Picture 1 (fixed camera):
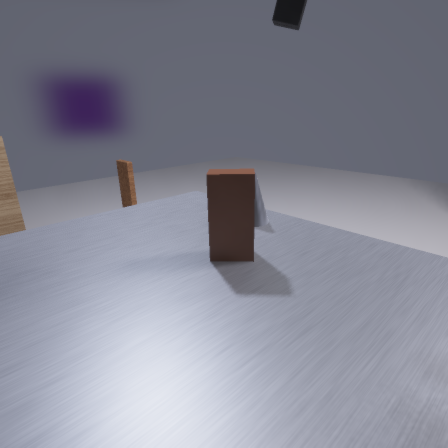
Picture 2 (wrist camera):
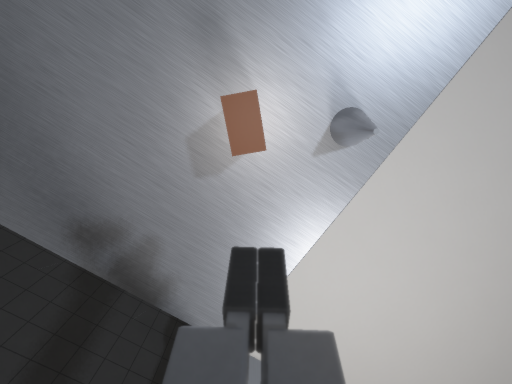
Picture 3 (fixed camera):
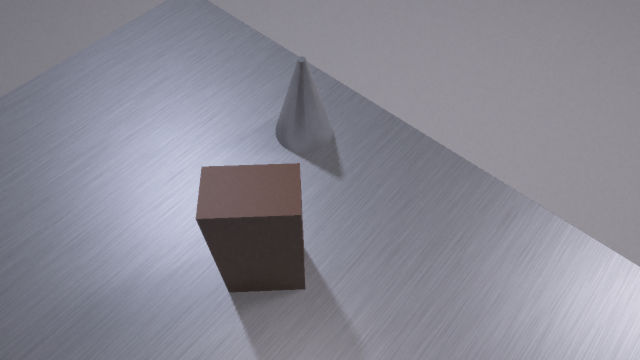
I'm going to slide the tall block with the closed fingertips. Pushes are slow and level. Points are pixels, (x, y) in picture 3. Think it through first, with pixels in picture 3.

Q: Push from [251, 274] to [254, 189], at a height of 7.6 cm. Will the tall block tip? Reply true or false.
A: Center of mass: [260, 235]
The push is 7.6 cm up, and the edge of the base is 1.4 cm past the center of mass.
Tipping takes table friction over about 0.2, and most tables have more.
Answer: true
